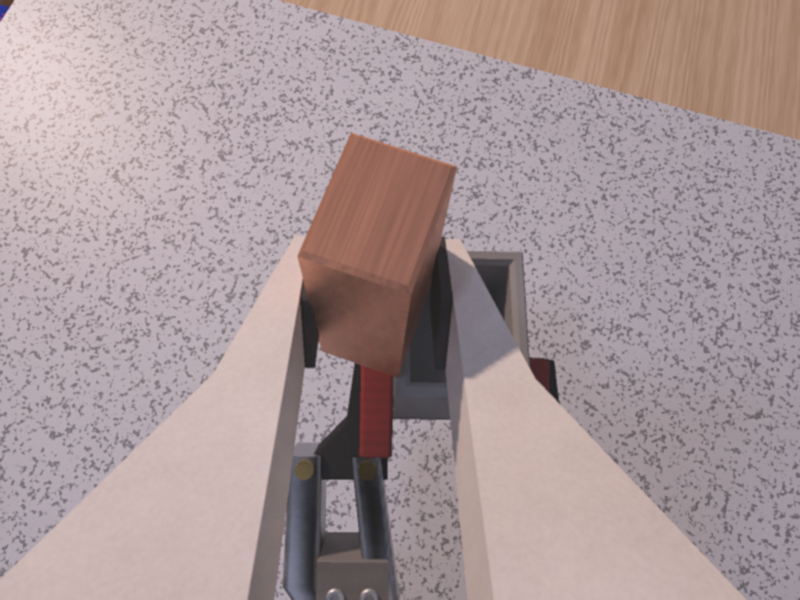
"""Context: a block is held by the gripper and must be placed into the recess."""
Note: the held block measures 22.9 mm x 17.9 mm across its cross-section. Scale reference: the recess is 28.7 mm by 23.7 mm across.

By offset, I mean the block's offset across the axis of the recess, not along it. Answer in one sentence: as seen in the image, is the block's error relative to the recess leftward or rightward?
Its error is leftward.
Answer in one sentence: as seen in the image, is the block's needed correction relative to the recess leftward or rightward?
Its needed correction is rightward.
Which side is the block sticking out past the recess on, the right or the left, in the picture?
left
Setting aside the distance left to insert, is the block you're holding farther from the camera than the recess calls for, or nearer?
Nearer
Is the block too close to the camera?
Yes.
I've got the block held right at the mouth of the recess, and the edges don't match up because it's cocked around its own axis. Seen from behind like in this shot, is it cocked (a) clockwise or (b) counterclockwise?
a
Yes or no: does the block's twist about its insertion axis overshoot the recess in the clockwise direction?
Yes
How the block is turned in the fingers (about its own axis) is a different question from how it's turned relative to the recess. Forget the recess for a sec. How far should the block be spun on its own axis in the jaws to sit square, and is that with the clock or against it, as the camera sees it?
19 degrees against the clock
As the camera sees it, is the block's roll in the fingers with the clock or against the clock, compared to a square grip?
with the clock
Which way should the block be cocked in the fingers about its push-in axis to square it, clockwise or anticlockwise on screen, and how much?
anticlockwise, 19°
